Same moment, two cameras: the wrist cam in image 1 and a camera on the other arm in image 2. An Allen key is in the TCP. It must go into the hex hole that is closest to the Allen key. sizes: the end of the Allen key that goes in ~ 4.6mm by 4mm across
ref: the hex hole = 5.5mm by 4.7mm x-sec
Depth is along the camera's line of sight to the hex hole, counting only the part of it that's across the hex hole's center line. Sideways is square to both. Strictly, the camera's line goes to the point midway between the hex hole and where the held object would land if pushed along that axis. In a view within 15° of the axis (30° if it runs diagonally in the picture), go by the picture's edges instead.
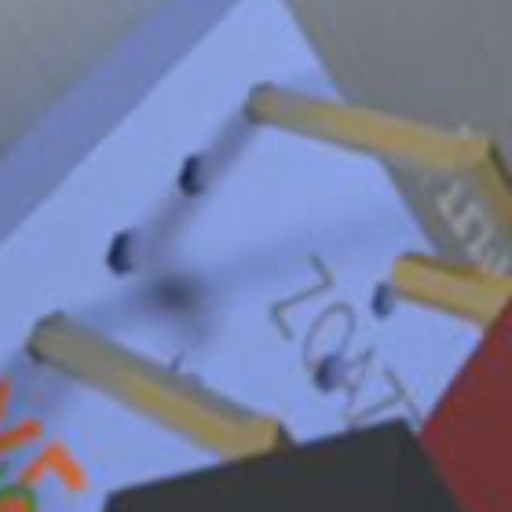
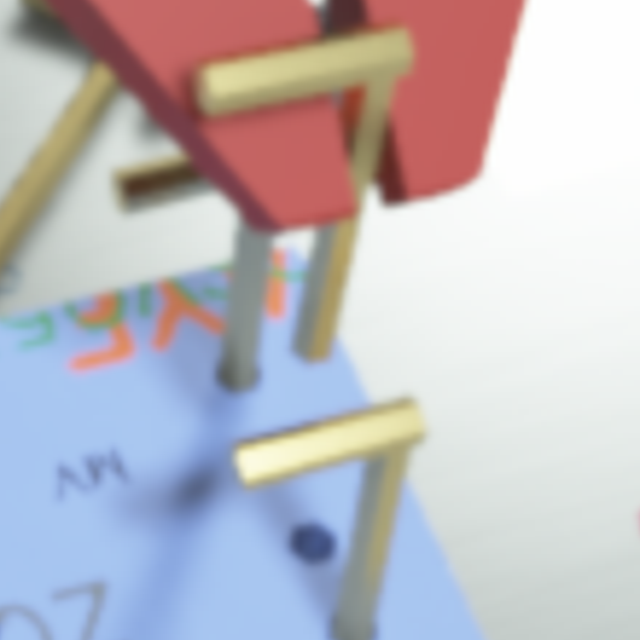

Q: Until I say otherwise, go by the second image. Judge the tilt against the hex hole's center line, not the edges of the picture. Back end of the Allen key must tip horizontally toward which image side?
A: Left
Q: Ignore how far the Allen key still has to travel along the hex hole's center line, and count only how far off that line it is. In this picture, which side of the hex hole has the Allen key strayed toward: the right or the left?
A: It has strayed toward the left.
